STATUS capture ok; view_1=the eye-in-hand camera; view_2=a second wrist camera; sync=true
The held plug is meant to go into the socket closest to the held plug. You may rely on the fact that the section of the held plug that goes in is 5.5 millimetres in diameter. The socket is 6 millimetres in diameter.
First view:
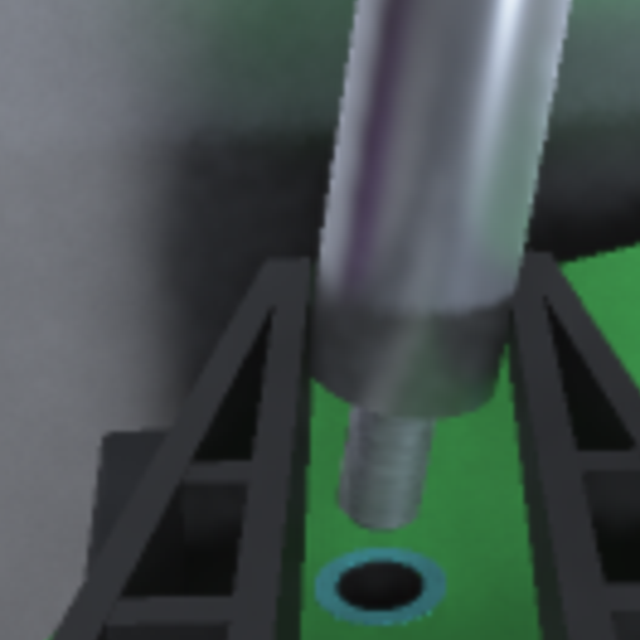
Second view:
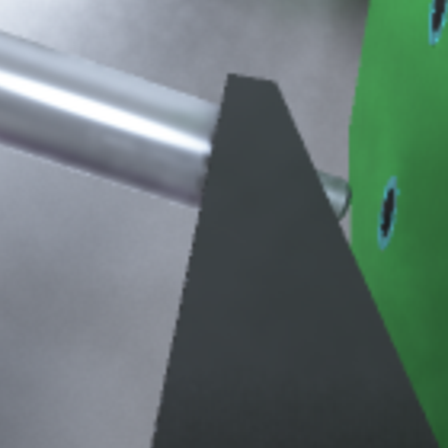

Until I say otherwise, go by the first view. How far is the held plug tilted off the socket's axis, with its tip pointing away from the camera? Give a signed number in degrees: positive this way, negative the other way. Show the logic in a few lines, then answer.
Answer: If it were straight, the held plug would be seen about 58° from end-on
It's seen about 57° from end-on
Its rear end leans 58 - 57 = 1° toward the camera, so its tip points away from the camera
Answer: 1
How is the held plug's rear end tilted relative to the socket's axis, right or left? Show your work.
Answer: Tip at [376, 514]
30 mm back along its center line: [447, 91]
If it were straight, that would be at [358, 83]
The difference has a component of 89.2 px right
At about 16.64 px/mm, that's 89.2 / 16.64 = 5.4 mm
Its rear end leans asin(5.4 / 30) = 10° that way, so its tip points left
Answer: Right
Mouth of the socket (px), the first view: [380, 585]
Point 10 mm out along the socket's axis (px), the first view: [374, 453]
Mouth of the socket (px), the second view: [387, 213]
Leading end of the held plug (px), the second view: [344, 204]
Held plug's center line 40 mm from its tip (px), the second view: [19, 94]
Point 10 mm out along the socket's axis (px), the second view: [304, 198]
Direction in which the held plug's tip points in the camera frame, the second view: [0.93, 0.33, 0.15]
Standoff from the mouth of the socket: 5.1 mm
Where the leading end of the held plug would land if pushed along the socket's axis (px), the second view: [387, 211]
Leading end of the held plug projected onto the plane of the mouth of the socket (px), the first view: [379, 580]
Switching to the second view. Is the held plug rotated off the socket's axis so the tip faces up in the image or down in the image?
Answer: Down
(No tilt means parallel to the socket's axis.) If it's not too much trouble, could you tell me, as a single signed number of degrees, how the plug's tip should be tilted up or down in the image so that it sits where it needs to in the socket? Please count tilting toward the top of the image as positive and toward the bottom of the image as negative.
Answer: +9°
